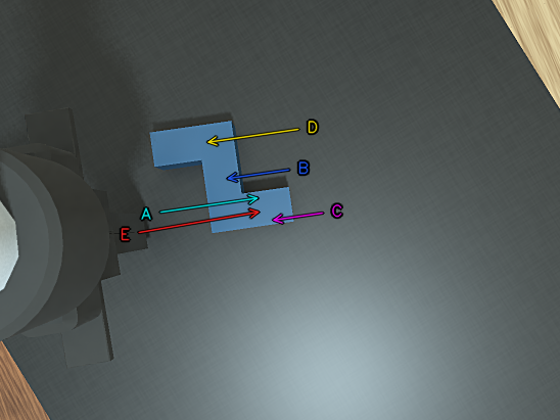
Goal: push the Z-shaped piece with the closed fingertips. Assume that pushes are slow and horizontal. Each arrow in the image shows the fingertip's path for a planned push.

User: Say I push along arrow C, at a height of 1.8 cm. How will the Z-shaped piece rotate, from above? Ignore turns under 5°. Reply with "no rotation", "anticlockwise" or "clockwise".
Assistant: clockwise
